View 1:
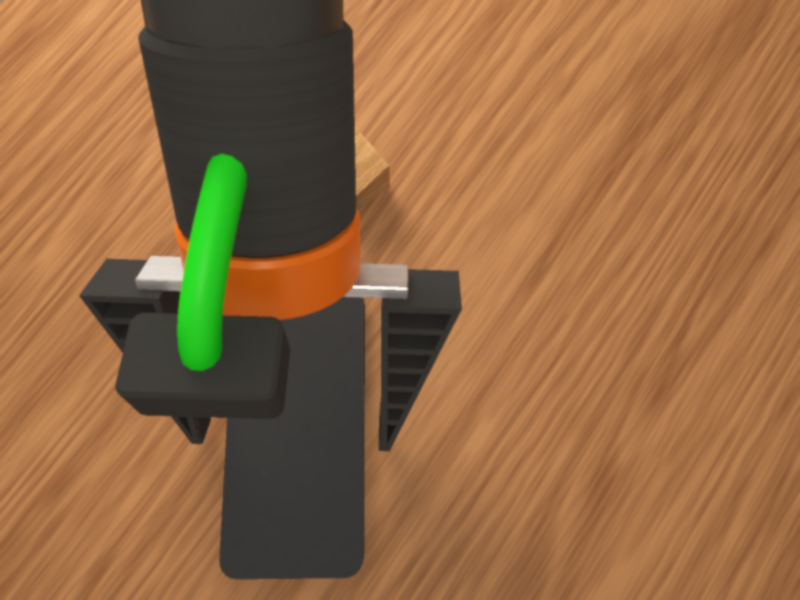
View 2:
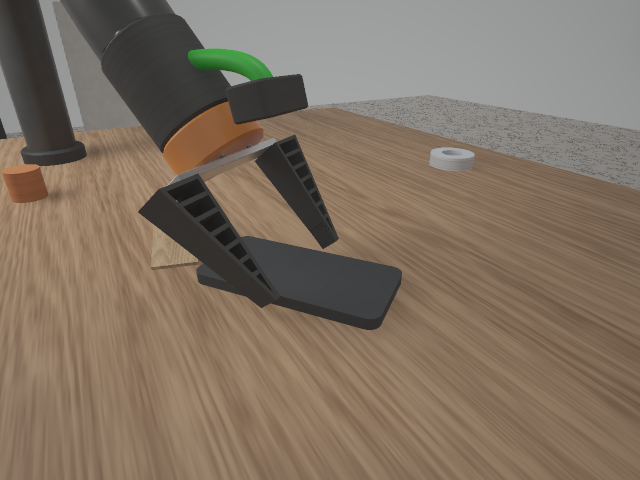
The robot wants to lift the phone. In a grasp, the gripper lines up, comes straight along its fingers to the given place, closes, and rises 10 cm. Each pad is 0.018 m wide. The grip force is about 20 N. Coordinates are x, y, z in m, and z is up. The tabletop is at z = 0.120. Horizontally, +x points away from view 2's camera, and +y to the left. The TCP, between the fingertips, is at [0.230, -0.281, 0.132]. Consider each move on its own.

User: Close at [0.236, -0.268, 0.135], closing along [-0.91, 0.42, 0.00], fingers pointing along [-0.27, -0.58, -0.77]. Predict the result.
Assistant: It slips out as the fingers close.

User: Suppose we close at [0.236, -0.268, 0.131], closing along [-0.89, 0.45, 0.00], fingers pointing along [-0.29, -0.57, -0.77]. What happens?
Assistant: It's held firmly, and lifts cleanly.

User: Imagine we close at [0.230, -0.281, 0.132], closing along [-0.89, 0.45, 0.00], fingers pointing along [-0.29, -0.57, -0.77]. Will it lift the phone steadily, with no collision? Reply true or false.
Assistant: true

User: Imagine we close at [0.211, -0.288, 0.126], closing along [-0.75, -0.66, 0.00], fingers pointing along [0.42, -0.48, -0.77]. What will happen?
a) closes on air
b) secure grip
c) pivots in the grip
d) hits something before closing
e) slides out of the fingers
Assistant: d

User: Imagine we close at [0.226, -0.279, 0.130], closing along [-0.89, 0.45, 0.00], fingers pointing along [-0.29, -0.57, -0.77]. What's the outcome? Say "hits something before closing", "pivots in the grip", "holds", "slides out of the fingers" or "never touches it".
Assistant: holds

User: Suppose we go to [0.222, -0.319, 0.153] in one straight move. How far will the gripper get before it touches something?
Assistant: All the way

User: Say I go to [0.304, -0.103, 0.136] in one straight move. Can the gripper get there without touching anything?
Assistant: No

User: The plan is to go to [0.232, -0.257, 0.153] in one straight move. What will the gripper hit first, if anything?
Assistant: Nothing

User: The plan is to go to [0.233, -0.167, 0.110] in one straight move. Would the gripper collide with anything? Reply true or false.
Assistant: true

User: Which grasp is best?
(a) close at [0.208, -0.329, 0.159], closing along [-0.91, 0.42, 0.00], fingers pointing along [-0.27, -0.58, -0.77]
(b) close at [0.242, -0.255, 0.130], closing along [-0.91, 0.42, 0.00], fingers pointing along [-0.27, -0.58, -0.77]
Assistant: (b)

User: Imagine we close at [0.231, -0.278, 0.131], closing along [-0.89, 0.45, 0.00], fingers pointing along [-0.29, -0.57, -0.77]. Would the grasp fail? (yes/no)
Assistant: no

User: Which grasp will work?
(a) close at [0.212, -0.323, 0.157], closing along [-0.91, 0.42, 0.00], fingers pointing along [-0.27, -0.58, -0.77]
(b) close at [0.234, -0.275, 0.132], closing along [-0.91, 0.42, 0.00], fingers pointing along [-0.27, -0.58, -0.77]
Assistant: (b)
